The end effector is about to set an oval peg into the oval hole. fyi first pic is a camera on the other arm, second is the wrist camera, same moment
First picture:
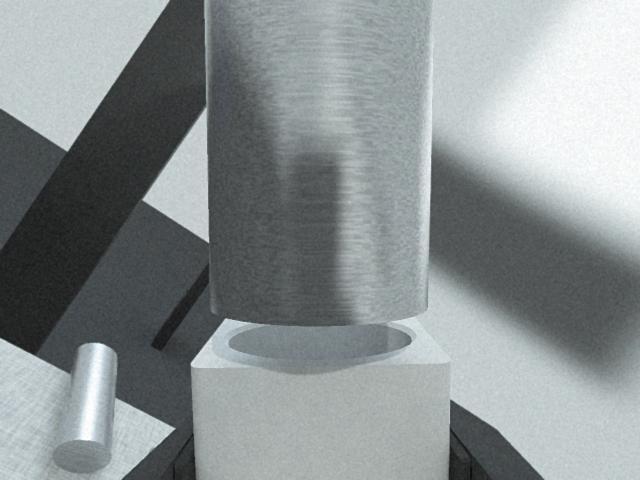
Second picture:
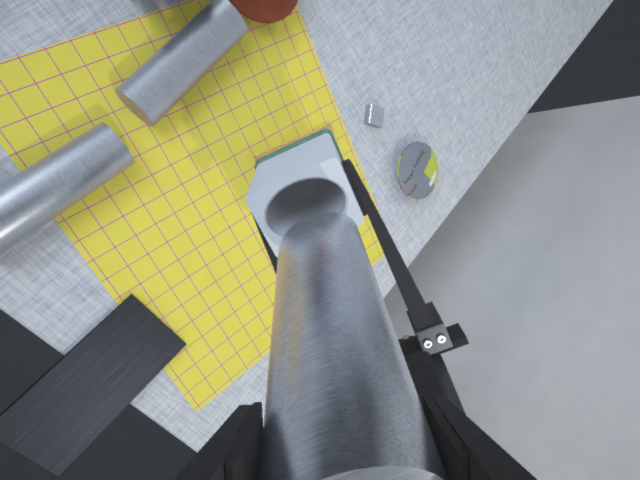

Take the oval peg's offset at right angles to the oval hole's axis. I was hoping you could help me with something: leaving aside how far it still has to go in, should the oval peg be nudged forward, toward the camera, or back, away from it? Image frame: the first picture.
back
